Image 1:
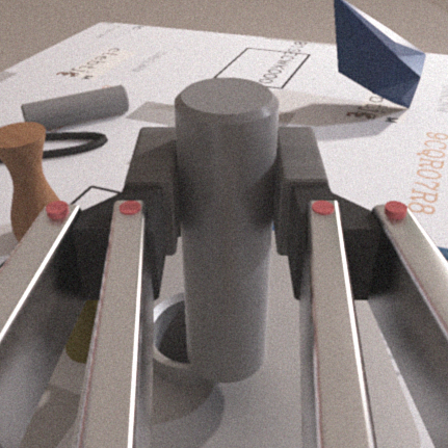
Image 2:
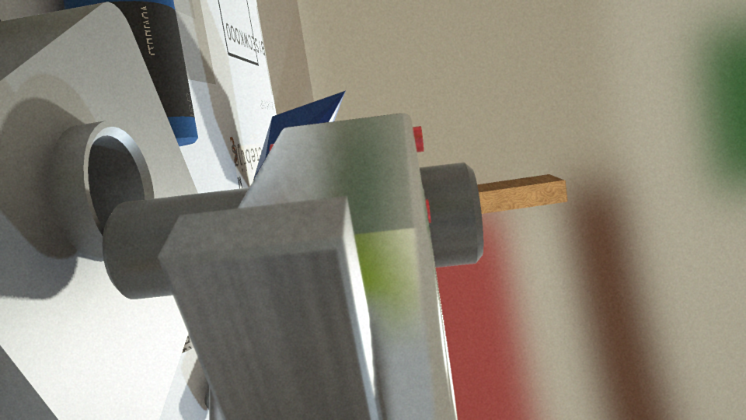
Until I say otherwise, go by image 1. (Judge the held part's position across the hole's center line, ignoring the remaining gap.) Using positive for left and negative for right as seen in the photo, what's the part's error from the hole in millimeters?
-10.2 mm
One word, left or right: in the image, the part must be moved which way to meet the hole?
left
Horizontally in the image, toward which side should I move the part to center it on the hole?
The left.
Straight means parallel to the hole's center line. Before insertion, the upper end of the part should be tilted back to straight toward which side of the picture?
Left
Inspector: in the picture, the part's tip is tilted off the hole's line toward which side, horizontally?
Left
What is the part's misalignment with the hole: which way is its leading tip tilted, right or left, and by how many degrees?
Left, 2 degrees
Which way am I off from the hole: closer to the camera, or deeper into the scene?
Closer to the camera.
